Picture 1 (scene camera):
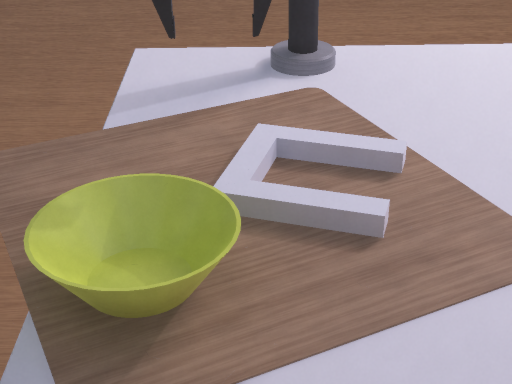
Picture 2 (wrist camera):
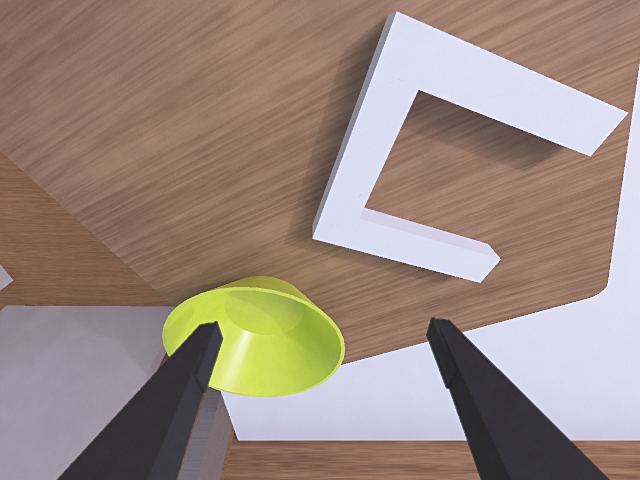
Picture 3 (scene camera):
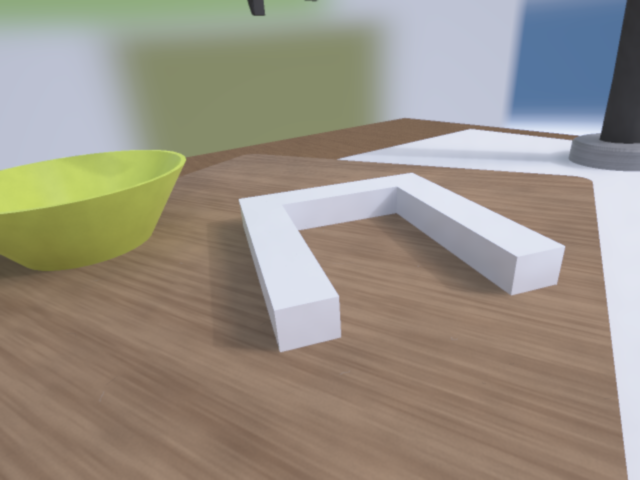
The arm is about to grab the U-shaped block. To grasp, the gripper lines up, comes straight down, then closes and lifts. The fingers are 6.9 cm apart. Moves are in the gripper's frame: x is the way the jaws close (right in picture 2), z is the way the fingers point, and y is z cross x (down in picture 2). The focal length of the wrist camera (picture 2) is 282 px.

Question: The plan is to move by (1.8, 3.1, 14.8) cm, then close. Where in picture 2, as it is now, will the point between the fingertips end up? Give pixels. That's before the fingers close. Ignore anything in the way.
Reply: (343, 204)

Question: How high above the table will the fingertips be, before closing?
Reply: 0.4 cm

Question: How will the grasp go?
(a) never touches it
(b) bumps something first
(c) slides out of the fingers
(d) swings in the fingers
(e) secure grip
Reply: e

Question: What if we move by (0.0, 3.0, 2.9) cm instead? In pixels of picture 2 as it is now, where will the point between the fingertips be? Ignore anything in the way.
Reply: (324, 319)

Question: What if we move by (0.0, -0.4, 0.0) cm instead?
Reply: (324, 320)

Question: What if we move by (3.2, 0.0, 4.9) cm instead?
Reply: (390, 242)

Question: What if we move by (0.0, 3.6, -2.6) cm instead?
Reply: (327, 462)
